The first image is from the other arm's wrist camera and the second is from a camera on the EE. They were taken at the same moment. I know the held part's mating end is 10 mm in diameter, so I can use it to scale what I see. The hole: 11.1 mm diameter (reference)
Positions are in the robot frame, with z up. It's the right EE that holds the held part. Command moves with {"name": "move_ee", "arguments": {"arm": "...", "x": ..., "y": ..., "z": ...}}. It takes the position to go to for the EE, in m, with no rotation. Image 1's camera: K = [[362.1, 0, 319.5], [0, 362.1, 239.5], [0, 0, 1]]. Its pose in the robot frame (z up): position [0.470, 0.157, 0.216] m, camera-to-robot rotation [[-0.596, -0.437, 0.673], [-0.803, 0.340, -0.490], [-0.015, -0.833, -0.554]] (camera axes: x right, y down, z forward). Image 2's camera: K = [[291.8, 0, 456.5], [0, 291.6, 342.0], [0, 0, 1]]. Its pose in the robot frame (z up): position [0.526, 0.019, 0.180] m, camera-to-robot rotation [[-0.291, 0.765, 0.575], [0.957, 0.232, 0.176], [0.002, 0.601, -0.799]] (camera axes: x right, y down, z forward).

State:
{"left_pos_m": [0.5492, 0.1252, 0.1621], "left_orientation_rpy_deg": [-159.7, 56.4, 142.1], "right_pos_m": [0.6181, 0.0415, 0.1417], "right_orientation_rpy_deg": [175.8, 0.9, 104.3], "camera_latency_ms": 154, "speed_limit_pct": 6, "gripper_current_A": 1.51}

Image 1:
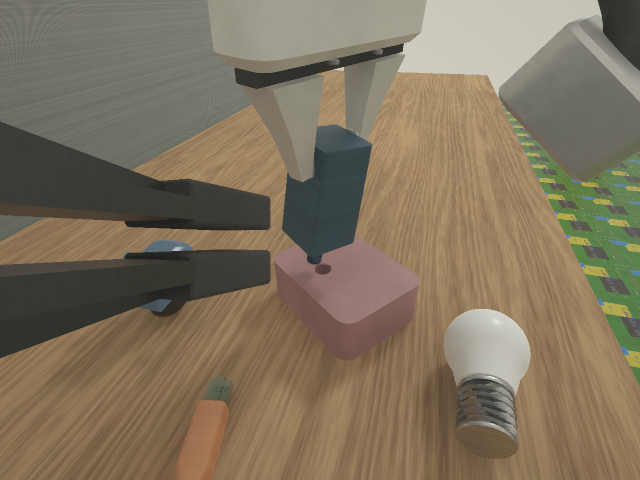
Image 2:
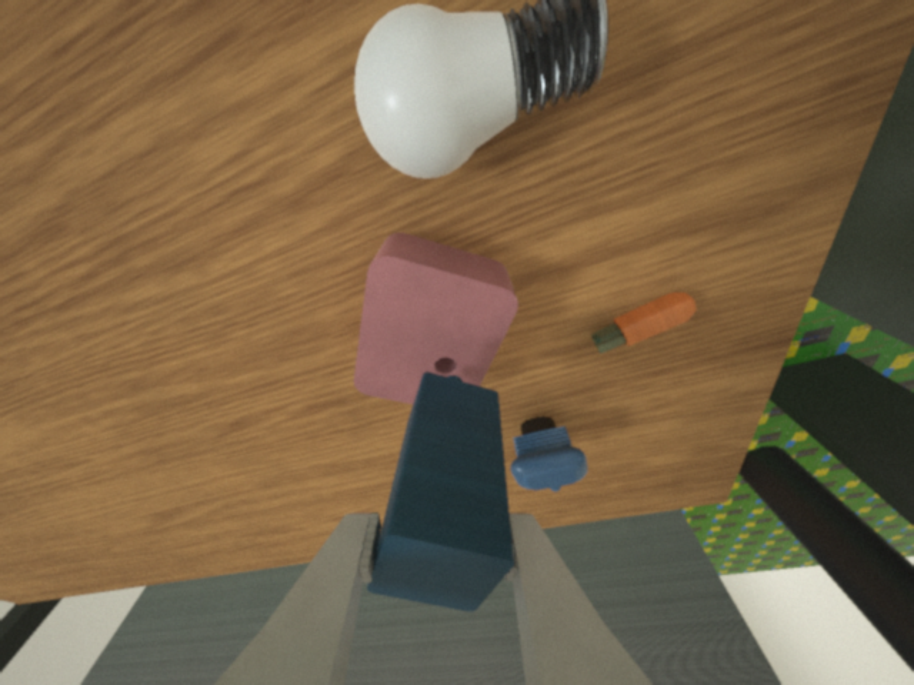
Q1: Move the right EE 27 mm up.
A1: {"name": "move_ee", "arguments": {"arm": "right", "x": 0.6181, "y": 0.0415, "z": 0.1687}}

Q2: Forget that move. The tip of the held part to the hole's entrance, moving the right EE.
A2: {"name": "move_ee", "arguments": {"arm": "right", "x": 0.6156, "y": 0.0364, "z": 0.1339}}
